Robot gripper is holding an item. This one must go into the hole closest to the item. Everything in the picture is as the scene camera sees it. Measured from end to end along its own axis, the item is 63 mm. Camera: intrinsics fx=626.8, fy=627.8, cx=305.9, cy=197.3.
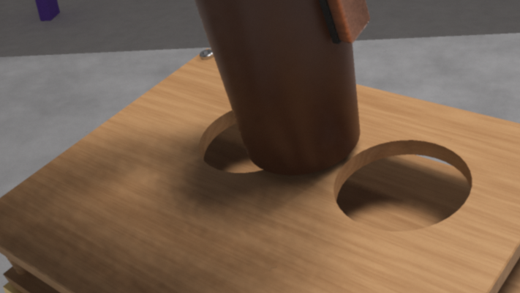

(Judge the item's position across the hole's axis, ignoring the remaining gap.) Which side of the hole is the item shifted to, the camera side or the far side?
The camera side, 12 mm.
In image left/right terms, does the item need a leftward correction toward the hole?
Yes
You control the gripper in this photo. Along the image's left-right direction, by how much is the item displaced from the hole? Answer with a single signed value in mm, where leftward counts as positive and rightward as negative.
-15 mm
